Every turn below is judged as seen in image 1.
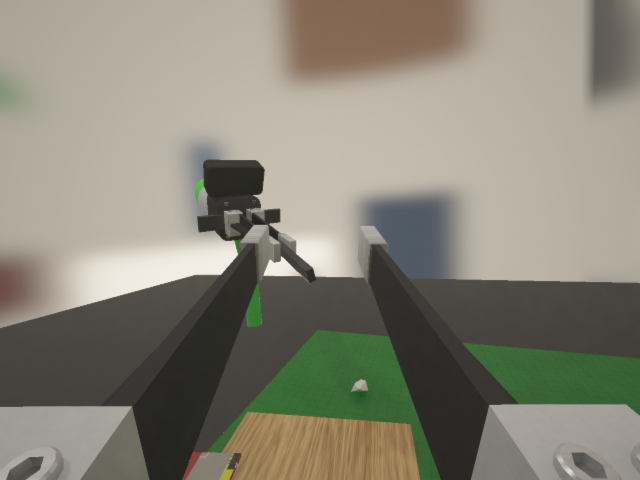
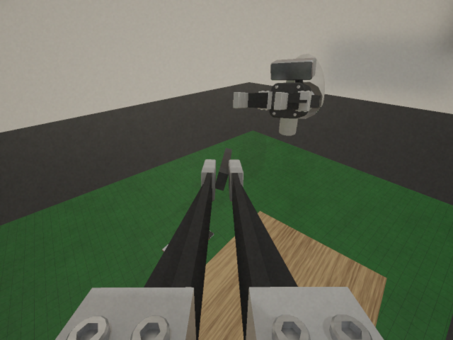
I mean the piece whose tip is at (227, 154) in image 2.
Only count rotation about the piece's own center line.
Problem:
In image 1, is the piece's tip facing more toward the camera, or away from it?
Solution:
Toward

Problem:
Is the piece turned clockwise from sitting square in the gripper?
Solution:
No

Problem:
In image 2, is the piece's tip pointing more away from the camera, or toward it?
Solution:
Away
